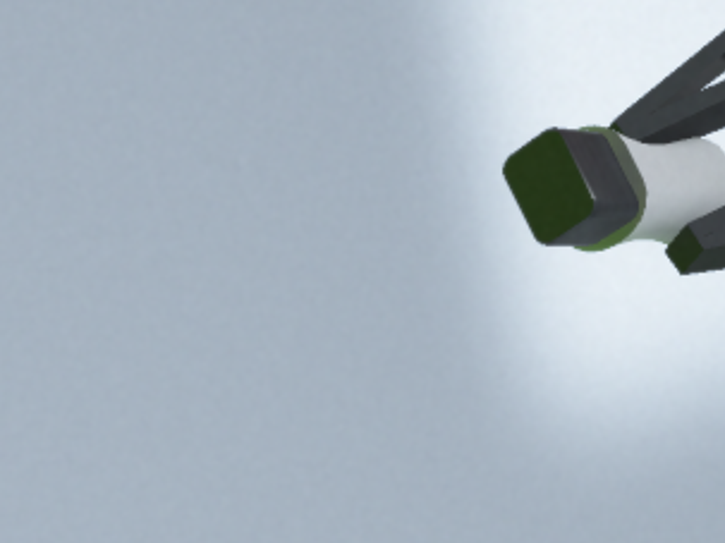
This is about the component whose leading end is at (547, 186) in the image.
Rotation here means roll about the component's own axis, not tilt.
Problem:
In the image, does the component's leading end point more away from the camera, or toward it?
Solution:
toward
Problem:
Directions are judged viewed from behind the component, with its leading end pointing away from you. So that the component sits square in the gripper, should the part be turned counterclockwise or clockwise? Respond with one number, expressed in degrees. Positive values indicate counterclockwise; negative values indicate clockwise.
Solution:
-7
